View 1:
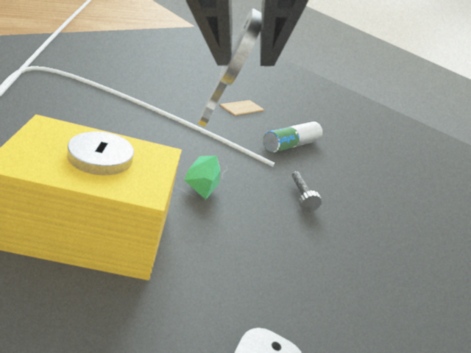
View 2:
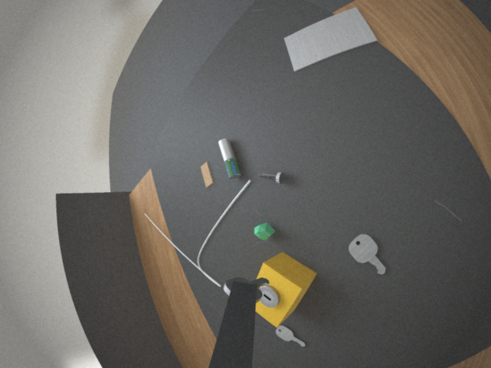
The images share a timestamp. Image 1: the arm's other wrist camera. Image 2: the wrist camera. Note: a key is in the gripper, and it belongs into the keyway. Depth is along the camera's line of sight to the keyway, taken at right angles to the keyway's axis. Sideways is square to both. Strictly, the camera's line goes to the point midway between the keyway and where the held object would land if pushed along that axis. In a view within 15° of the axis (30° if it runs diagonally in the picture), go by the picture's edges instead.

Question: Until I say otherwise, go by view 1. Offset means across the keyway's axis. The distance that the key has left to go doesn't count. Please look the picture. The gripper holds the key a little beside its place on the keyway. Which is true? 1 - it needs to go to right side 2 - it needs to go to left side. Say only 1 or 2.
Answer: 2
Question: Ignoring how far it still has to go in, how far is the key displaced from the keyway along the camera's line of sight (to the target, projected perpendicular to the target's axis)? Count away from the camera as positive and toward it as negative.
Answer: -4.0 mm
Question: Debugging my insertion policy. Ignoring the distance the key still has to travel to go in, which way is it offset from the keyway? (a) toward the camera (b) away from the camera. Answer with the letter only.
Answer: a
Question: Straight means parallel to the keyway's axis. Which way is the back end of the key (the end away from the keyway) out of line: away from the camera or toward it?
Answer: Toward it
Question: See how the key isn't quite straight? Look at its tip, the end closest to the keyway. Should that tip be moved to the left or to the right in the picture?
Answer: Right
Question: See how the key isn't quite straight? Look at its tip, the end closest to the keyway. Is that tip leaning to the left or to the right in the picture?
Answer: Left
